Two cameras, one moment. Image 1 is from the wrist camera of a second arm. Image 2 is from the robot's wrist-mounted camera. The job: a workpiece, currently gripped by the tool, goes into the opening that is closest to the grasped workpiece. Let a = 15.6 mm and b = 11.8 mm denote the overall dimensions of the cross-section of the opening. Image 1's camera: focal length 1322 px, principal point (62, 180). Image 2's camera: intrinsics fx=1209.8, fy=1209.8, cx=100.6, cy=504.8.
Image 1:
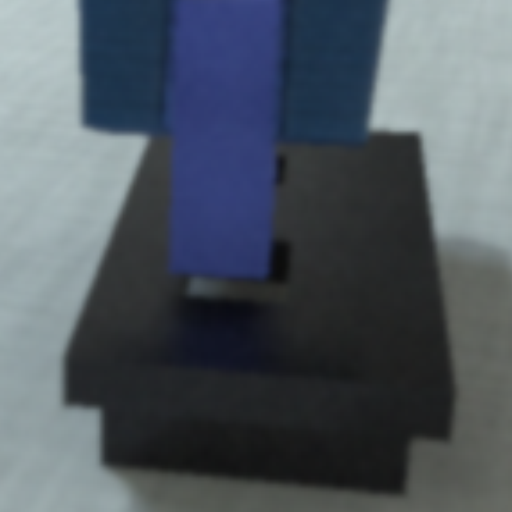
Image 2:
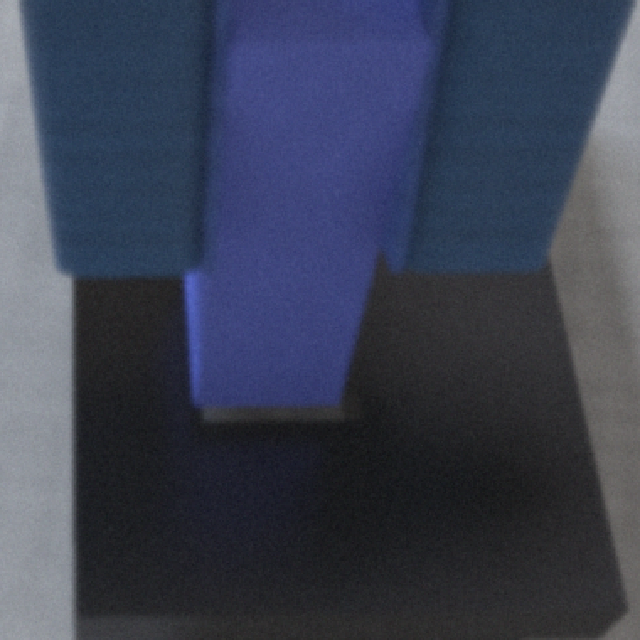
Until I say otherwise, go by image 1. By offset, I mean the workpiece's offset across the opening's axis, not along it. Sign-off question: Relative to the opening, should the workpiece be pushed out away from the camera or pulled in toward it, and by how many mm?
Out away from the camera, 1 mm

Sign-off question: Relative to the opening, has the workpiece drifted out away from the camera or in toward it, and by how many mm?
In toward the camera, 1 mm

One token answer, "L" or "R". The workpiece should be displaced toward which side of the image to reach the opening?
R

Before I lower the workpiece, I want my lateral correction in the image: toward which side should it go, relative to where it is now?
The right.

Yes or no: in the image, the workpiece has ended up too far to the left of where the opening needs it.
Yes

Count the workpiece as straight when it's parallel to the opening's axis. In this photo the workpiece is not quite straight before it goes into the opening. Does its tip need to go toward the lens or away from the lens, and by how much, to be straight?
Away from the lens, 6.5°
